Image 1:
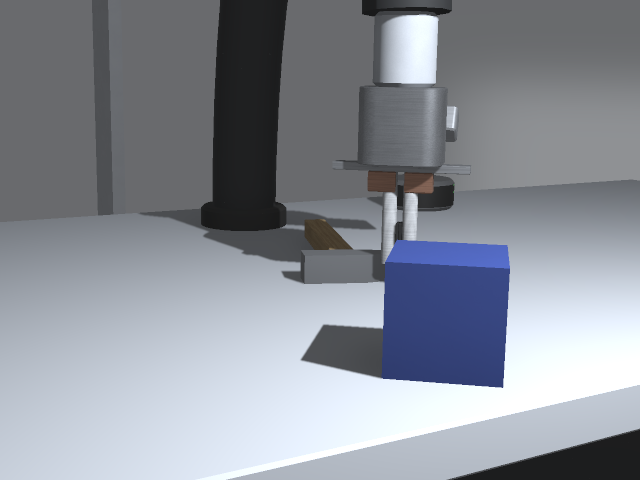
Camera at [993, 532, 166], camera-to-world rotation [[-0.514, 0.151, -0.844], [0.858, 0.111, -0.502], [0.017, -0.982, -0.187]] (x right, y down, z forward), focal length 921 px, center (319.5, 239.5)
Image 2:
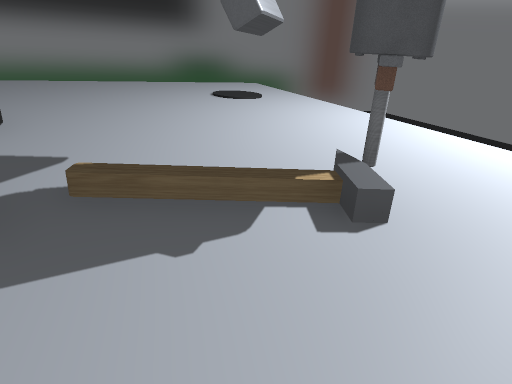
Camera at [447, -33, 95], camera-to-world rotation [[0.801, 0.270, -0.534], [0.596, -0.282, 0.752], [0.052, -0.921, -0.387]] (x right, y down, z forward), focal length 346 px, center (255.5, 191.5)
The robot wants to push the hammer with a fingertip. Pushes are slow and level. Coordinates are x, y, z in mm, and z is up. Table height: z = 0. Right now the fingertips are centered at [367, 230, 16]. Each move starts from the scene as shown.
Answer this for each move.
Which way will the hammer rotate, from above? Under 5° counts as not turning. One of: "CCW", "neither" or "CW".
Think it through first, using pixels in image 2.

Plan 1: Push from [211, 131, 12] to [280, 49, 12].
Center of mass: [337, 184]
Path: [138, 151] to [86, 207]
Looking along the push, its line passes 149 mm right of the center of mass.
Pushing on the right turns it counterclockwise.
Answer: CCW

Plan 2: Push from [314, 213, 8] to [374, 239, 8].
Center of mass: [337, 184]
Path: [297, 162] to [379, 171]
Looking along the push, its line passes 49 mm left of the center of mass.
Pushing on the left turns it clockwise.
Answer: CW

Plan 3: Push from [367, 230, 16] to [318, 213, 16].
Center of mass: [337, 184]
Path: [368, 162] to [303, 153]
Looking along the push, its line passes 45 mm right of the center of mass.
Pushing on the right turns it counterclockwise.
Answer: CCW

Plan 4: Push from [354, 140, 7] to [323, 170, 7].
Center of mass: [337, 184]
Path: [294, 203] to [278, 179]
Looking along the push, its line passes 36 mm left of the center of mass.
Pushing on the left turns it clockwise.
Answer: CW

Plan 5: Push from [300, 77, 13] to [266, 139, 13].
Center of mass: [337, 184]
Path: [155, 200] to [193, 163]
Looking along the push, its line passes 105 mm left of the center of mass.
Pushing on the left turns it clockwise.
Answer: CW
